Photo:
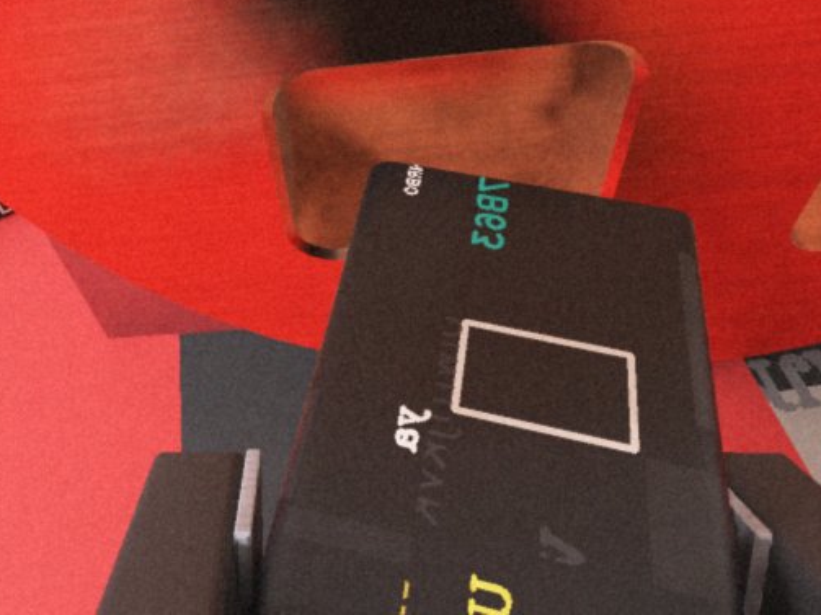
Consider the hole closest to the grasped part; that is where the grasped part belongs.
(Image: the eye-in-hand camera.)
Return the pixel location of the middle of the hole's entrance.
(447, 167)
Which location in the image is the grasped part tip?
(505, 259)
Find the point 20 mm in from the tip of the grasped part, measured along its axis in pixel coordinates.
(494, 381)
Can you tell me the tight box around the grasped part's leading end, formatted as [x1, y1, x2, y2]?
[357, 156, 703, 347]
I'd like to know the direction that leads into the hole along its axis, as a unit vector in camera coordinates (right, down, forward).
[-0.01, -0.76, 0.64]
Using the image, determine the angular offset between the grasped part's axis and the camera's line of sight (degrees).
50
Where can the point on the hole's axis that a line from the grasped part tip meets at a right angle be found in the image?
(460, 235)
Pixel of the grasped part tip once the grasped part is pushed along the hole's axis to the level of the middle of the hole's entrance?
(489, 192)
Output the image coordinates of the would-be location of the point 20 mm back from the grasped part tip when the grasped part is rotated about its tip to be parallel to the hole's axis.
(536, 387)
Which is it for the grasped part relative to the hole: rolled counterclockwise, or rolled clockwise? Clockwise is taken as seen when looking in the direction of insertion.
clockwise
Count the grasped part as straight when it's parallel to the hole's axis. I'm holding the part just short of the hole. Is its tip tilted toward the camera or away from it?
Away from the camera.
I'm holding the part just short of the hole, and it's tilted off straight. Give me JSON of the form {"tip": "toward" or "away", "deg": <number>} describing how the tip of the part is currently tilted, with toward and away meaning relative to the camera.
{"tip": "away", "deg": 6}
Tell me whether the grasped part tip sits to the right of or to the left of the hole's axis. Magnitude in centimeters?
0.53 cm right
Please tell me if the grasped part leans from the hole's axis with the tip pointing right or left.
right
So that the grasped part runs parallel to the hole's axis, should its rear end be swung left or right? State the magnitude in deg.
14° right
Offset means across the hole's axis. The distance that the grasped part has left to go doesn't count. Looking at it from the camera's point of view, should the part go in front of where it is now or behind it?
front
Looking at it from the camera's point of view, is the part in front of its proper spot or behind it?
behind
